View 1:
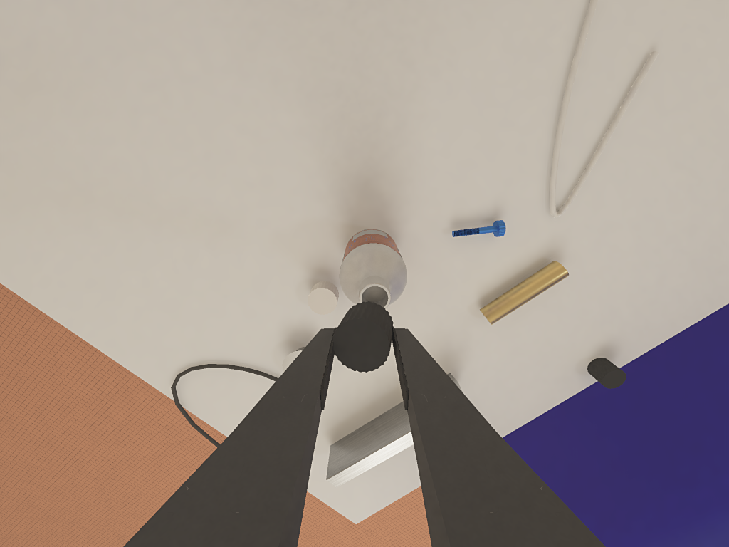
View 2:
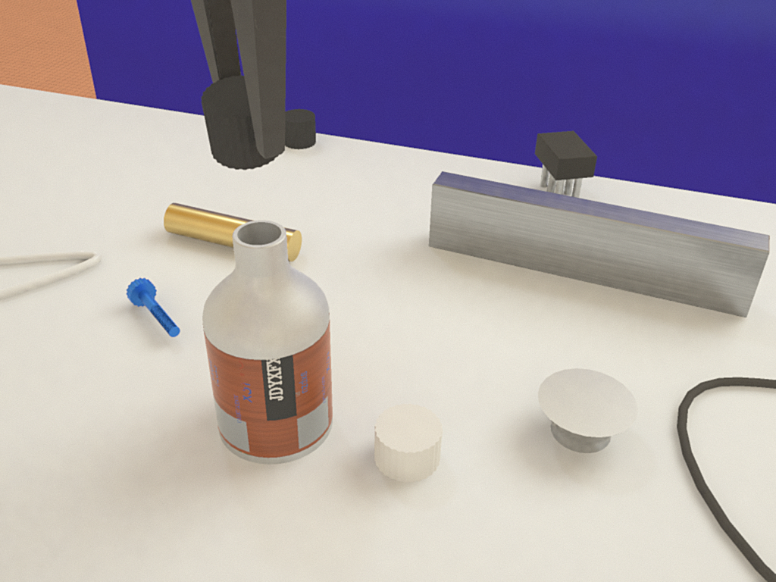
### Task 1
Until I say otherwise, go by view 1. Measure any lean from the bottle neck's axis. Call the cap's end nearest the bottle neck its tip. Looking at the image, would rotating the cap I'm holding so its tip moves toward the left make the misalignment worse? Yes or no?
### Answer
No
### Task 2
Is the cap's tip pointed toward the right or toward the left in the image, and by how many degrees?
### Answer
Toward the right, 9°
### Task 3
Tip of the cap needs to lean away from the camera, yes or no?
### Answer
No
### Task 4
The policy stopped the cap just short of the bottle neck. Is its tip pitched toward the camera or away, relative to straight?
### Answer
Its tip is pitched away from the camera.
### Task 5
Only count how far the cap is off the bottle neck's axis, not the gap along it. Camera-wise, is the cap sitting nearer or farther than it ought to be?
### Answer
nearer
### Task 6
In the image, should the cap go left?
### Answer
No
